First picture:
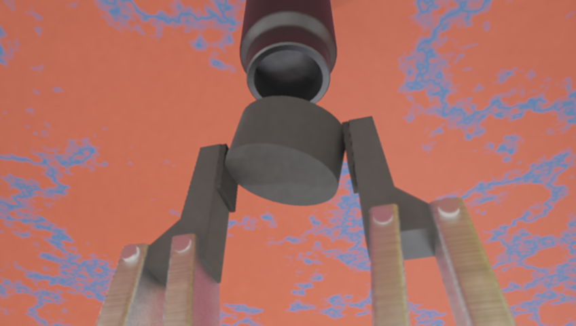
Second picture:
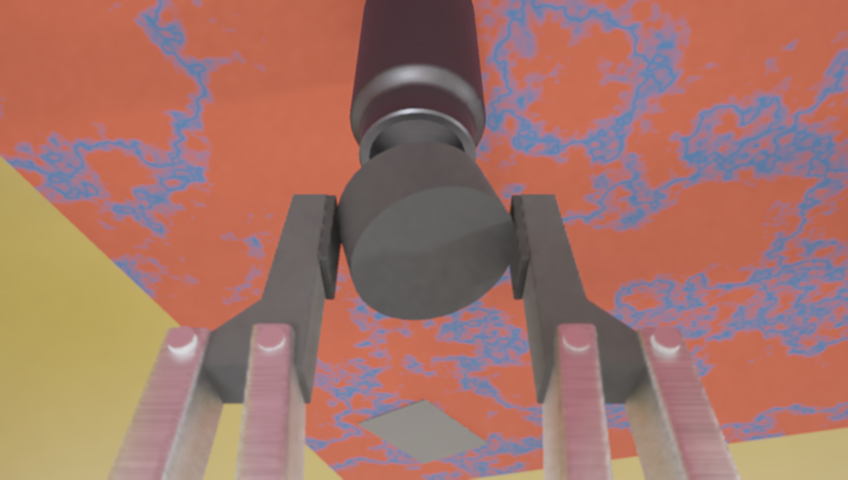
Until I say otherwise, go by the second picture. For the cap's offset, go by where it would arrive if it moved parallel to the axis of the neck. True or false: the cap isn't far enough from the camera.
True
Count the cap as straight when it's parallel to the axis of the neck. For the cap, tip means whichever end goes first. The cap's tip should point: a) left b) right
b
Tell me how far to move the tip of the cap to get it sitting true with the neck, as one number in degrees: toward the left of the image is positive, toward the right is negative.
-15°
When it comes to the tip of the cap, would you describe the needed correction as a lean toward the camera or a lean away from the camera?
Toward
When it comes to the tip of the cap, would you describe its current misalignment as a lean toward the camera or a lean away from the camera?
Away
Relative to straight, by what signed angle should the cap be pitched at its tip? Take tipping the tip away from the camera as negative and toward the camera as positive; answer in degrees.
+8°
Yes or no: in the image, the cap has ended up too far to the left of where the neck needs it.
Yes
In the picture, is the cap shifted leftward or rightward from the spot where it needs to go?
It's shifted leftward.
